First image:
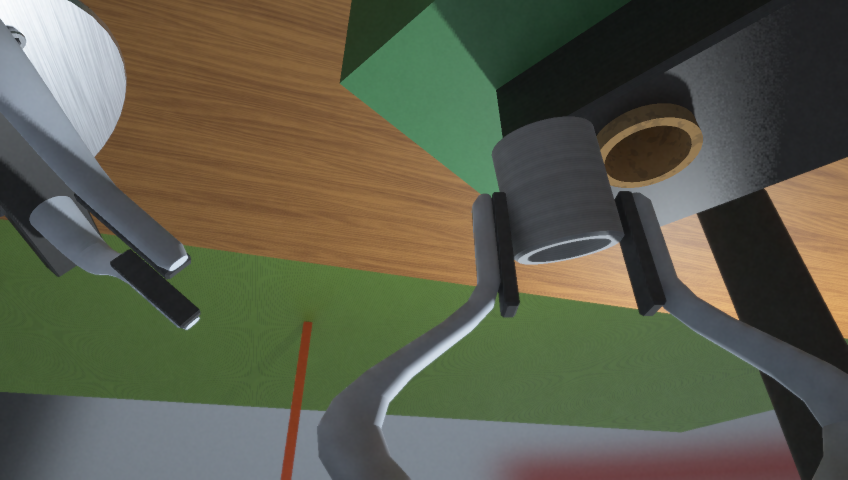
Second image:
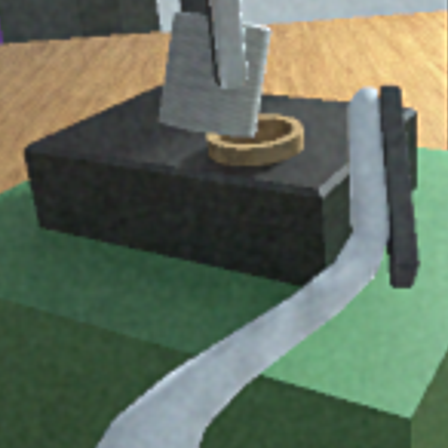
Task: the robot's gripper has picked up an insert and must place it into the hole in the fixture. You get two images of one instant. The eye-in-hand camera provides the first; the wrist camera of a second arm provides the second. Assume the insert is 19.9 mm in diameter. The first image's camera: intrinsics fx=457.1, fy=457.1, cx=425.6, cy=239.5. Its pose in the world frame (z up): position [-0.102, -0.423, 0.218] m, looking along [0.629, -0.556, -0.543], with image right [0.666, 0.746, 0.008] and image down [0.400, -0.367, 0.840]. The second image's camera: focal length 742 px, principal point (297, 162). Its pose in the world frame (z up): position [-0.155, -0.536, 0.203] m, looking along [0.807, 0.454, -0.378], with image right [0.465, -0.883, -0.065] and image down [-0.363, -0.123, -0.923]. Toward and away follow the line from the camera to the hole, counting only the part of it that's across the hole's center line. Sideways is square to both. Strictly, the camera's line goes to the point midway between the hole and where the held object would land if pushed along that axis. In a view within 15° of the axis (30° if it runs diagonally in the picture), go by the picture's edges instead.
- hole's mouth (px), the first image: (646, 156)
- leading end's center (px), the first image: (541, 143)
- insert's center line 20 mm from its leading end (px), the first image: (565, 240)
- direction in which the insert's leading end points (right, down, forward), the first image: [-0.16, -0.95, 0.26]
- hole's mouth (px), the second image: (254, 130)
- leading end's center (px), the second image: (207, 127)
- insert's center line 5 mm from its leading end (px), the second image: (210, 103)
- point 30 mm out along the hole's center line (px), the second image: (244, 14)
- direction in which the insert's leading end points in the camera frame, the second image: [-0.16, 0.98, 0.14]
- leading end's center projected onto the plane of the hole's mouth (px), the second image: (214, 191)
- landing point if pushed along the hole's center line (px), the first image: (531, 94)
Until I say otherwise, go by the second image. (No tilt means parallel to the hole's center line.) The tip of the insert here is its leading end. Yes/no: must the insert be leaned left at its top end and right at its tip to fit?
yes
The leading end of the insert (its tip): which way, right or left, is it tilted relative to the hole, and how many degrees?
Left, 15°
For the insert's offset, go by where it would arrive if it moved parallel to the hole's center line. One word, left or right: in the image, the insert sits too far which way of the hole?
left
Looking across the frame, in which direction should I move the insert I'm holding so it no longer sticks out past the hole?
To the right.
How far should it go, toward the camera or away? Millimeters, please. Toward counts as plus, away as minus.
-36.1 mm
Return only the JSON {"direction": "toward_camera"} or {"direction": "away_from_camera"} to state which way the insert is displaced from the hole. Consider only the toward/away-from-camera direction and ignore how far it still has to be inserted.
{"direction": "toward_camera"}
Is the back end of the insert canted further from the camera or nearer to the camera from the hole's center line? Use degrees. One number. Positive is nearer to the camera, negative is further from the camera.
-13
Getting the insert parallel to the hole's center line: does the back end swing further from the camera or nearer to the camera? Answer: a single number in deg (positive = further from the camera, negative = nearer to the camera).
-13
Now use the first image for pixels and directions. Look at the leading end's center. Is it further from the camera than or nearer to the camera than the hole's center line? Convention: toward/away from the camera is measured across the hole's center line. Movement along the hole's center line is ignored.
nearer
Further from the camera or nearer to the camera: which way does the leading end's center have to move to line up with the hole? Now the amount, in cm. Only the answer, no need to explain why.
further, 3.20 cm
